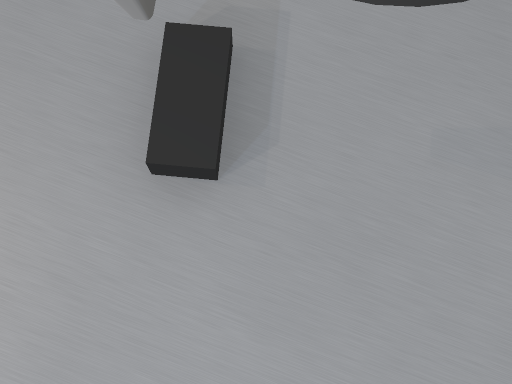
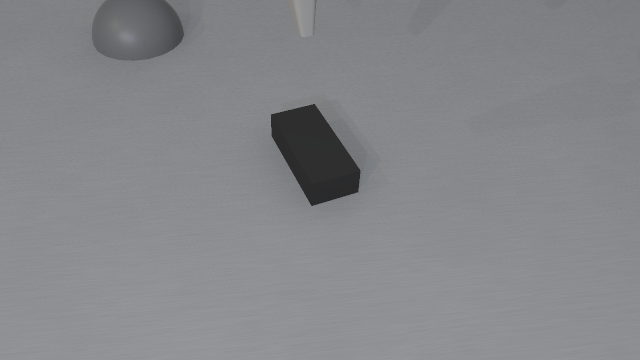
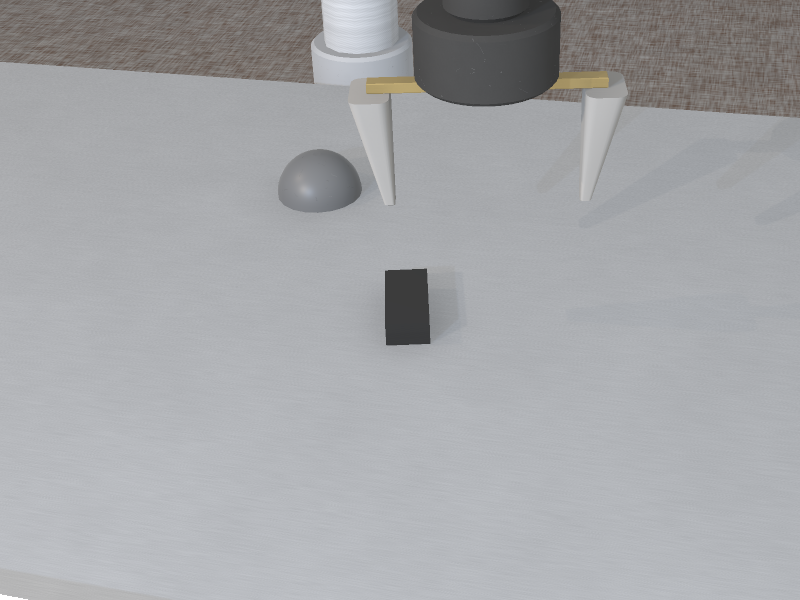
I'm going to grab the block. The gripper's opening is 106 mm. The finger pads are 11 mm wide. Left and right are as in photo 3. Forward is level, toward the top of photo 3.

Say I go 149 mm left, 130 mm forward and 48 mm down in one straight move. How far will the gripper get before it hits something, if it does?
All the way
